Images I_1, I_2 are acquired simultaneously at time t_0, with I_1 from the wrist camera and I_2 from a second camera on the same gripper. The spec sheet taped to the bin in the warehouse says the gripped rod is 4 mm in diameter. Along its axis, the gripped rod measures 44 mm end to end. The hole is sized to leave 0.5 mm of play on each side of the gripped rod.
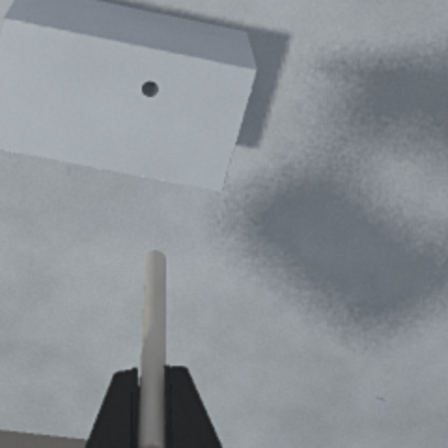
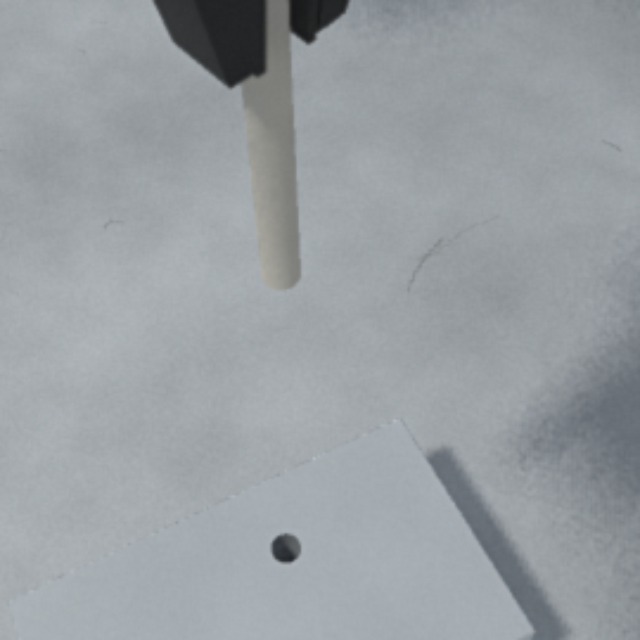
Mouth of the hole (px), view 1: (150, 89)
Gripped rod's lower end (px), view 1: (155, 257)
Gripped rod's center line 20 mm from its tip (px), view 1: (154, 332)
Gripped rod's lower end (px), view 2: (281, 276)
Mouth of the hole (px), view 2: (286, 548)
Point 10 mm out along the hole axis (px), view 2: (283, 526)
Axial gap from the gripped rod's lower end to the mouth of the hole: 76.0 mm
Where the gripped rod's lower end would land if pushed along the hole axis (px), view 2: (299, 539)
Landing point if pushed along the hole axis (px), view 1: (158, 89)

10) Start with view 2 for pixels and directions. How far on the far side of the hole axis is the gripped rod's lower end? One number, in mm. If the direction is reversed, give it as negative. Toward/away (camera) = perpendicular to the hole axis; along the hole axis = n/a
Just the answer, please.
1.3

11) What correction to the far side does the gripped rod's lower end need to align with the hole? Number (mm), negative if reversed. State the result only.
-1.3

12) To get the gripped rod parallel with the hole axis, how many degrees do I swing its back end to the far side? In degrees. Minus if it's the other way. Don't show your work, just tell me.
-0.4
